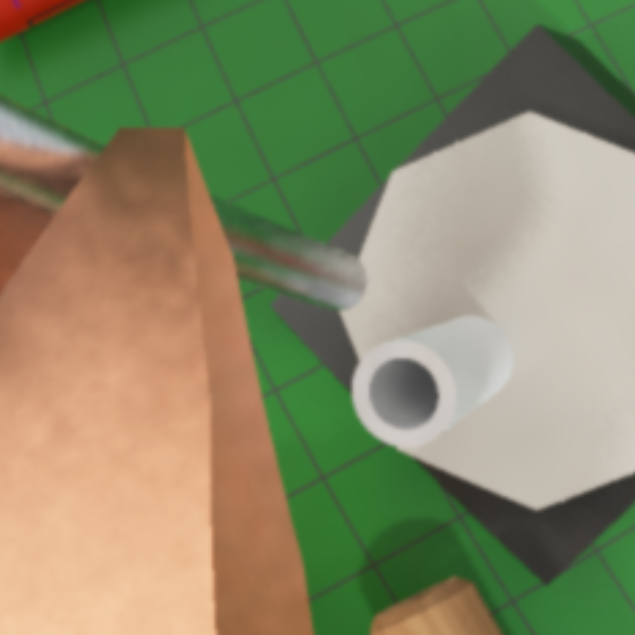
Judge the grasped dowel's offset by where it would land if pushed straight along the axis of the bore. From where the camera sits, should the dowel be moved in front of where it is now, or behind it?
in front
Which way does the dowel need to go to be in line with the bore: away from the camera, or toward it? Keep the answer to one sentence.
It needs to go toward the camera.
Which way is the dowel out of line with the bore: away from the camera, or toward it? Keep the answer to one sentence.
It is out of line away from the camera.
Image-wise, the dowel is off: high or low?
High
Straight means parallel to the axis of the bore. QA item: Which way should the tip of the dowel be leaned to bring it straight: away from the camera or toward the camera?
The tip should be leaned 5° away from the camera.
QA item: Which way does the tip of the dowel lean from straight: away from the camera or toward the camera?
The tip leans 5° toward the camera.
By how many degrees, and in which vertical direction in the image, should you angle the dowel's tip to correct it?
14° up
